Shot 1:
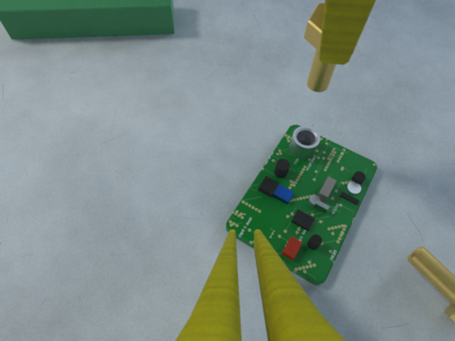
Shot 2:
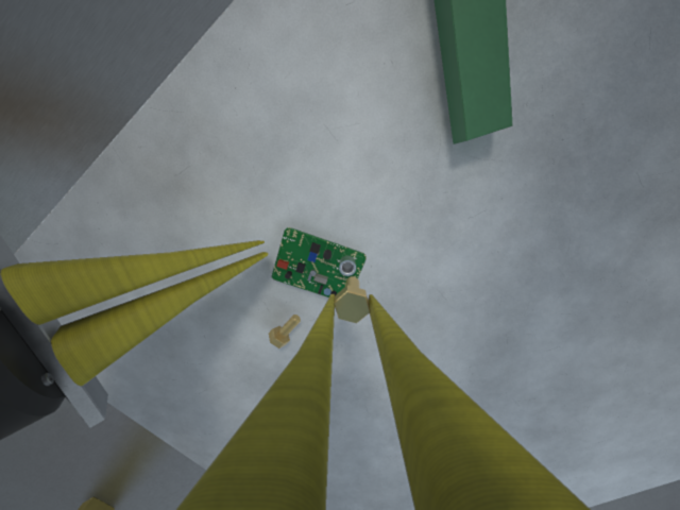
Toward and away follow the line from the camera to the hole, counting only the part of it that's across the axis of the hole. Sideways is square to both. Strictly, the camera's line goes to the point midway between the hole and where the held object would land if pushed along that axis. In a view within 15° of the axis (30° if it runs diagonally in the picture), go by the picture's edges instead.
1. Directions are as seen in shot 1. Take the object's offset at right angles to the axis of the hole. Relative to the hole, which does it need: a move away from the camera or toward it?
toward
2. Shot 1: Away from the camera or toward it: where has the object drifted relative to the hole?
Away from it
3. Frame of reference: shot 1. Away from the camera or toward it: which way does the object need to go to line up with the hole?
toward
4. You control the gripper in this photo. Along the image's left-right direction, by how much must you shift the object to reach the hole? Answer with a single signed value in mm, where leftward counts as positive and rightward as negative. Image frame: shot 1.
-3.5 mm
